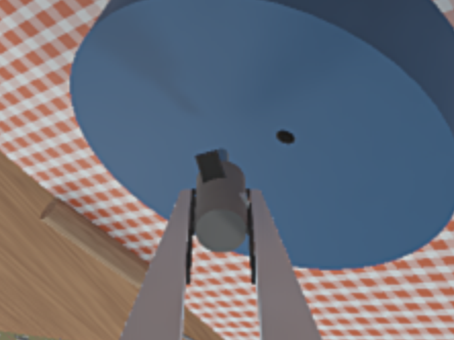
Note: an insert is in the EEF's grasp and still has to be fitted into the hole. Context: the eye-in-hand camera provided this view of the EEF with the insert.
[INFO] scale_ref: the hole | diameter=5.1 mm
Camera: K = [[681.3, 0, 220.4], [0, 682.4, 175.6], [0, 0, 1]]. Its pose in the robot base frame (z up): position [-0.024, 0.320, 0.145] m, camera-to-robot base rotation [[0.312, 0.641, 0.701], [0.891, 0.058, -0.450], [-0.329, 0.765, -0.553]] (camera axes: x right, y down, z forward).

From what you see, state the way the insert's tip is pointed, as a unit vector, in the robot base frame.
[0.32, -0.43, -0.84]

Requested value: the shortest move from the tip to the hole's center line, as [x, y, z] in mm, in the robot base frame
[1.7, 15.8, 0.0]

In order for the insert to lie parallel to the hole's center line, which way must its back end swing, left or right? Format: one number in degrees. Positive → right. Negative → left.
-11

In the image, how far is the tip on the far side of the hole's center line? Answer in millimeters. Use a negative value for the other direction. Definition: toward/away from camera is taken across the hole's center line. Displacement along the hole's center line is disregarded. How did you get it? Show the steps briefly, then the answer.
Tip at [220, 155], hole at [285, 137]
Gap along the axis ≈ 9.1 mm
Pushed straight in, it lands at [231, 131]
Its miss has a component of 14.7 px away from the camera
Scale that way ≈ 2.24 px/mm
Offset = 14.7 / 2.24 = 6.6 mm
=> 6.6

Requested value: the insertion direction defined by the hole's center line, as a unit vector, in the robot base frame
[0.00, 0.00, -1.00]

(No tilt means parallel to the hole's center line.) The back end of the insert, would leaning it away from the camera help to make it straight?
Yes

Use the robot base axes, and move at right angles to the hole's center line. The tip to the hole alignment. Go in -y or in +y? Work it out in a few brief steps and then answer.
Move right ≈ 14.4 mm, along [0.51, 0.86, 0.00]
Move away from the camera ≈ -6.6 mm, along [0.86, -0.51, 0.00]
y: 14.4 × 0.86 + -6.6 × -0.51 = 15.8 mm
=> +y

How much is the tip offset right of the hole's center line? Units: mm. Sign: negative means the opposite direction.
-14.4

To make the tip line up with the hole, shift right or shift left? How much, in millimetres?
right, 14.4 mm
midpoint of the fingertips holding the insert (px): [220, 195]
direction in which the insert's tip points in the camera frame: [0.00, -0.46, 0.89]
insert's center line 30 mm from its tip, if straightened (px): [181, 245]
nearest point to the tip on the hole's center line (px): [275, 162]
